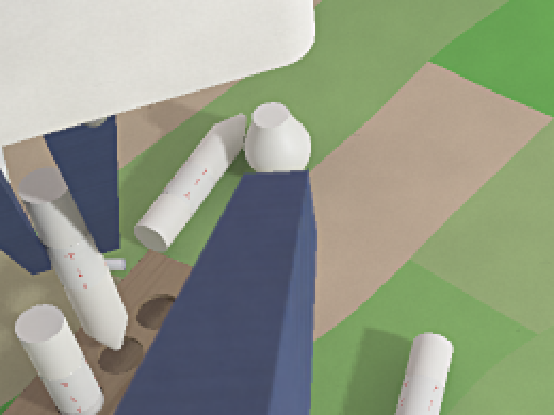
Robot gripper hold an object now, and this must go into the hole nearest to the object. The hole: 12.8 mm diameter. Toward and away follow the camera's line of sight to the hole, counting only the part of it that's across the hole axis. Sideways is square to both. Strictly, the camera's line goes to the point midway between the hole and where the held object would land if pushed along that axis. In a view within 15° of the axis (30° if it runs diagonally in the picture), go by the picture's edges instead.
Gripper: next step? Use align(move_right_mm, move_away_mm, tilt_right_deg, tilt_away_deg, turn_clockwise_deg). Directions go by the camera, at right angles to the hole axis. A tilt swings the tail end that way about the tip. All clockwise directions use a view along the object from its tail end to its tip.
align(0.0, -0.4, 0, 0, 0)
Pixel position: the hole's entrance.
(120, 355)
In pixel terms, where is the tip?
(116, 345)
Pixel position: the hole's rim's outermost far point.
(112, 339)
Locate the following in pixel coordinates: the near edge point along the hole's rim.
(127, 371)
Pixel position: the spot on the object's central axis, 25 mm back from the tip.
(88, 284)
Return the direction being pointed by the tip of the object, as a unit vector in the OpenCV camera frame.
[0.04, 0.57, 0.82]
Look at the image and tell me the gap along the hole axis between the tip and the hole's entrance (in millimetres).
3.7
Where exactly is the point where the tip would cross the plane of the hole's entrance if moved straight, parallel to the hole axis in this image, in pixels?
(120, 354)
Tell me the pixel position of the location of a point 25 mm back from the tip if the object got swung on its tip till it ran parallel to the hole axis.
(88, 285)
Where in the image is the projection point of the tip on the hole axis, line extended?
(116, 347)
